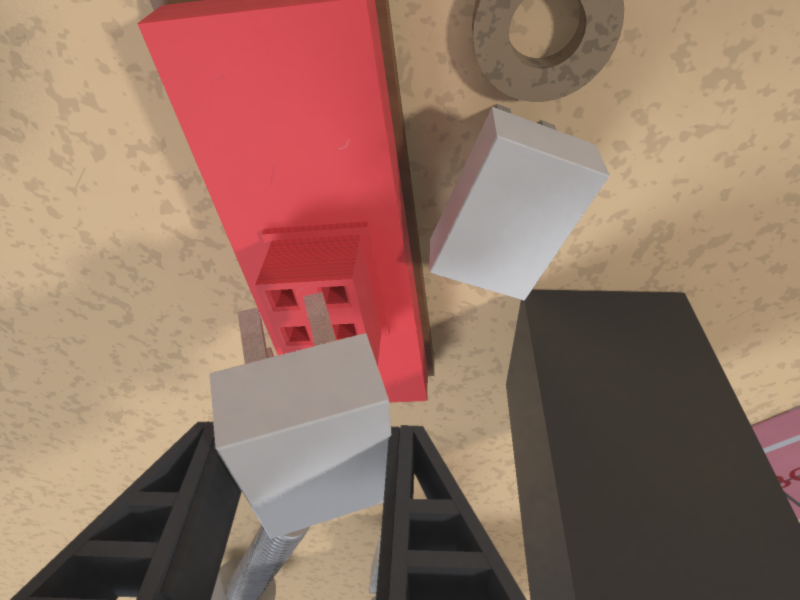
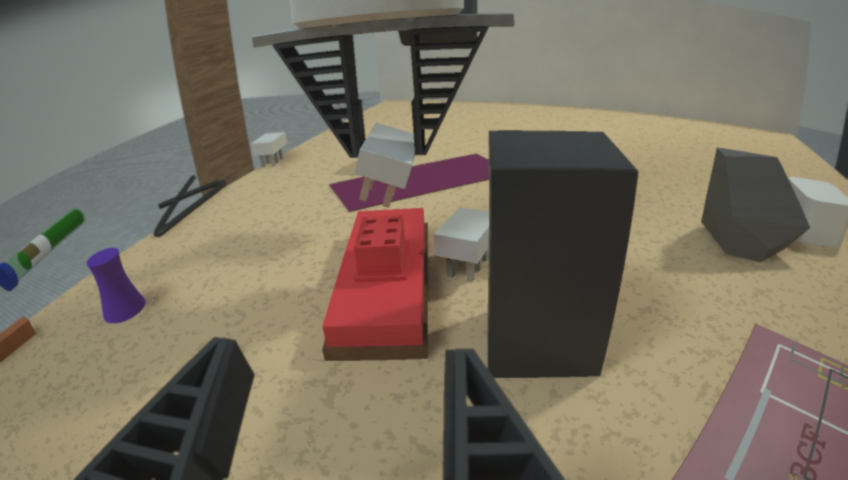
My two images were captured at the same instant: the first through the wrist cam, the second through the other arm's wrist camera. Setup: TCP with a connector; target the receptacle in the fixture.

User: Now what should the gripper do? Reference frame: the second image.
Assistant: Swing the connector's tail end 18° left and 10° to the far side, pivoting on its leading end. Twist it 5° counterclockwise, as seen from its tail end. Move the connector 2.1 mm left and 13.6 mm to the near side. Then push it straight in.
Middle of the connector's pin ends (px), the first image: (293, 346)
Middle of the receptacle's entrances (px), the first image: (320, 335)
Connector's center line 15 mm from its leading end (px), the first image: (306, 408)
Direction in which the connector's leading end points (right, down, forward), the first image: [-0.31, -0.71, 0.64]
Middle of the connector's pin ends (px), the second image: (379, 190)
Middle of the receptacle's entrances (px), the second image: (379, 230)
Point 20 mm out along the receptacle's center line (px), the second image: (375, 194)
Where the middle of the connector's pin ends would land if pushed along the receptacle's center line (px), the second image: (382, 218)
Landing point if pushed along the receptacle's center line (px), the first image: (307, 293)
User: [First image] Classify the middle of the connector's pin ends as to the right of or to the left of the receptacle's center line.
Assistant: Left
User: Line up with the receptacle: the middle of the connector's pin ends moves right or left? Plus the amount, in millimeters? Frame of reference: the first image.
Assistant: 5.2 mm right
